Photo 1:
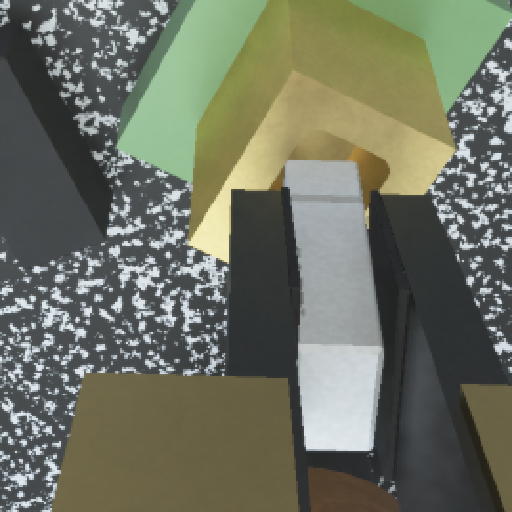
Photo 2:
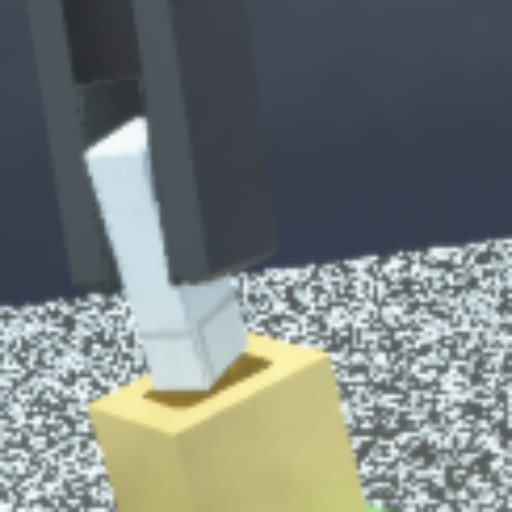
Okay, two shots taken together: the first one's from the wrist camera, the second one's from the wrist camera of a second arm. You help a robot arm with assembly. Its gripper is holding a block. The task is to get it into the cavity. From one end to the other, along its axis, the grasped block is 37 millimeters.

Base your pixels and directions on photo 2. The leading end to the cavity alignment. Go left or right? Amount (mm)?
0.3 mm right
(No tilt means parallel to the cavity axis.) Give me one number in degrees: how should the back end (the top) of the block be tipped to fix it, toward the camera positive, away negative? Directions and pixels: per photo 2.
-2°
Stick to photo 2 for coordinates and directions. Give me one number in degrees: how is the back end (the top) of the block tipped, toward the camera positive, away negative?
+2°
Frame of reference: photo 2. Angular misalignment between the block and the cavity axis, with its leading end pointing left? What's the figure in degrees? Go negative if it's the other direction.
-1
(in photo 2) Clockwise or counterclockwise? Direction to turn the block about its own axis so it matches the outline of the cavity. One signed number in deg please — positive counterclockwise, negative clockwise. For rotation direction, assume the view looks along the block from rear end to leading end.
-26
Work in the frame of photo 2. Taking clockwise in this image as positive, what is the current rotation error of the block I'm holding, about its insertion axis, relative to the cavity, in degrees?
-26°
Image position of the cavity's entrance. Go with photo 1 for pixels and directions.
(318,198)
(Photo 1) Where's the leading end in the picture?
(317,206)
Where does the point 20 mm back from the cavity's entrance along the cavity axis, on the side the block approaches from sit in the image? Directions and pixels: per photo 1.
(326,287)
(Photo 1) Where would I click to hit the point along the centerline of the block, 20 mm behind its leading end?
(326,302)
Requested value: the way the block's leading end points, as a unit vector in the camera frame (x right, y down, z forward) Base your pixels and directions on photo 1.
[0.02, -0.55, 0.83]
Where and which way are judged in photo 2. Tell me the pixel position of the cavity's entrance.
(208,379)
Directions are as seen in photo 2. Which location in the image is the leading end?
(204,369)
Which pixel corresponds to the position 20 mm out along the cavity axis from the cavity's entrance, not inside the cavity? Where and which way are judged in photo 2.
(174,253)
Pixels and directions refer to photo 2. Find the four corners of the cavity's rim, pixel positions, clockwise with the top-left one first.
(136,396), (231,349), (280,361), (183,411)
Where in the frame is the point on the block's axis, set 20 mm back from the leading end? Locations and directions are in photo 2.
(168,245)
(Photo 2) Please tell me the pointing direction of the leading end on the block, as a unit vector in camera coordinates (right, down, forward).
[0.18, 0.92, 0.35]
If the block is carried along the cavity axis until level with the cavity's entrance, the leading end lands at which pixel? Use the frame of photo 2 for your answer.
(206,379)
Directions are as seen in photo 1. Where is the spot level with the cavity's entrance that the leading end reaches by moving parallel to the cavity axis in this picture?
(317,200)
